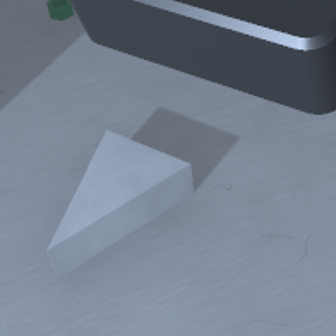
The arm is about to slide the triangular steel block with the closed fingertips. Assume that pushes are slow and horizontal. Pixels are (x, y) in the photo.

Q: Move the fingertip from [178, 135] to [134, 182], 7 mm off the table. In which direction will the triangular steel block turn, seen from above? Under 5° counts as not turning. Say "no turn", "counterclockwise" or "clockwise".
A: no turn
